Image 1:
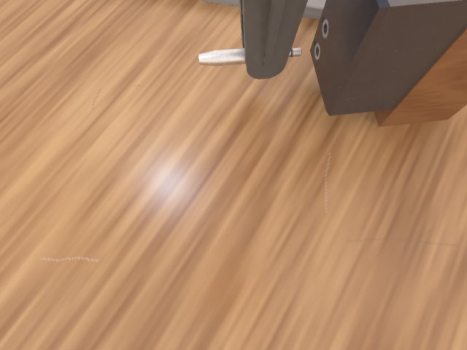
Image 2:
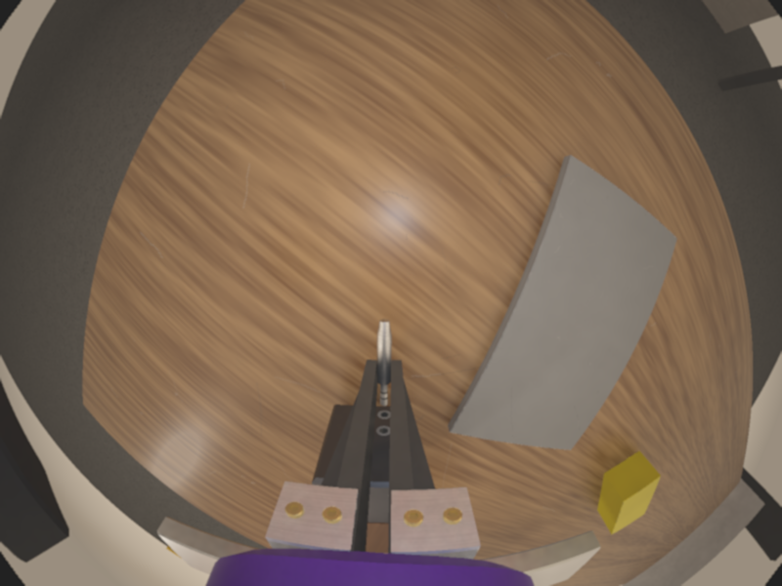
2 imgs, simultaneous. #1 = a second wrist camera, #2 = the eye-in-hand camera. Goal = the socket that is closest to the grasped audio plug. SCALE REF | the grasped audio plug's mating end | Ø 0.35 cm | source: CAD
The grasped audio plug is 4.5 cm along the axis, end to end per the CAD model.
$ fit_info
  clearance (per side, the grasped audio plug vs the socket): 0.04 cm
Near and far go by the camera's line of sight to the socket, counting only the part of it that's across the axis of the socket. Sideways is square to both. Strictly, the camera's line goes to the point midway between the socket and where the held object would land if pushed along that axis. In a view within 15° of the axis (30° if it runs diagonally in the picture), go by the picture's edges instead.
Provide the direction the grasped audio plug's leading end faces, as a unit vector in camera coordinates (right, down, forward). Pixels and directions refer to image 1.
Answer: [0.99, -0.10, 0.06]

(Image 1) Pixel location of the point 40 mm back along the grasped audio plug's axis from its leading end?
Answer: (210, 58)

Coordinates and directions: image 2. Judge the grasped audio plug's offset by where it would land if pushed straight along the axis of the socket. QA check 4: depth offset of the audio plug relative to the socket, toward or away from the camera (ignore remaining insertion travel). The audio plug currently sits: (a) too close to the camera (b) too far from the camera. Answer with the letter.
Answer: a

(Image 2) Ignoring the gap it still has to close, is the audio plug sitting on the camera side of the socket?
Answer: Yes

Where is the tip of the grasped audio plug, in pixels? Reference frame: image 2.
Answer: (383, 404)

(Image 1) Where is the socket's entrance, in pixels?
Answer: (317, 51)

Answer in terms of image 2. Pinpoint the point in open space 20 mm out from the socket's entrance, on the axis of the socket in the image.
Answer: (384, 382)

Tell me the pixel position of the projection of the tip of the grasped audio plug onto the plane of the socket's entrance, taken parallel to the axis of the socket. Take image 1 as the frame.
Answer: (318, 50)

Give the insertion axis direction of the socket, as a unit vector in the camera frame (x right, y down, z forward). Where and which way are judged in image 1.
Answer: [0.99, -0.11, 0.05]

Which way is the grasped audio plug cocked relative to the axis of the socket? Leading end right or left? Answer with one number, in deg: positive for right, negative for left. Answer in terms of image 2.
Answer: 0

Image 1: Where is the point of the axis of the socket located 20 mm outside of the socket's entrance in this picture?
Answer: (273, 55)

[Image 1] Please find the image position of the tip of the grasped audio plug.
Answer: (301, 51)

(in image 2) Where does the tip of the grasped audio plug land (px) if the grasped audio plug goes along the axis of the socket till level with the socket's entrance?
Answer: (384, 415)

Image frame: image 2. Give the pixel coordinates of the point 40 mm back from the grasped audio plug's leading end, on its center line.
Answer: (384, 331)

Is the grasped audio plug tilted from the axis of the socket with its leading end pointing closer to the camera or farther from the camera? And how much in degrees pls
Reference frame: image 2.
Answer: farther, 1°

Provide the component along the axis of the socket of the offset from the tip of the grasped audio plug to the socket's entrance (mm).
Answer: 7.6 mm

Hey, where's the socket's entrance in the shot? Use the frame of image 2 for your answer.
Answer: (384, 414)
